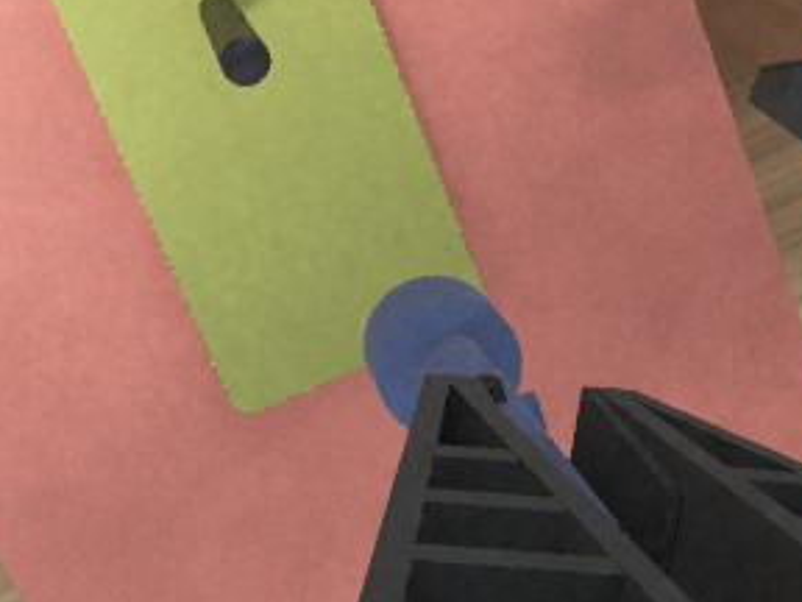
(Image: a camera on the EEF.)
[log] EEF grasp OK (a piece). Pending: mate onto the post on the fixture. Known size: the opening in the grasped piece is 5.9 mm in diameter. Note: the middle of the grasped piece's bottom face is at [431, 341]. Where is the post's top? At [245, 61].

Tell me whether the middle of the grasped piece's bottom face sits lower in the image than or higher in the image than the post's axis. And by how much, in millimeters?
28 mm lower

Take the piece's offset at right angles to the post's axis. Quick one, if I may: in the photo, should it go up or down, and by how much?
Up, 28 mm

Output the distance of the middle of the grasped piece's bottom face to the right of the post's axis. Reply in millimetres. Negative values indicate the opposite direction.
19

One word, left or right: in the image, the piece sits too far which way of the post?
right
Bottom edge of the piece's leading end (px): [429, 407]
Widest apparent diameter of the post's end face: 41 px
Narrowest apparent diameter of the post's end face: 40 px
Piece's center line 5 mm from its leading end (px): [440, 355]
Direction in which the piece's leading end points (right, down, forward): [-0.02, -0.25, 0.97]
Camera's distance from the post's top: 17.2 cm
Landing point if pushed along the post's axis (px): [415, 314]
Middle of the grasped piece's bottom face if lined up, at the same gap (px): [252, 74]
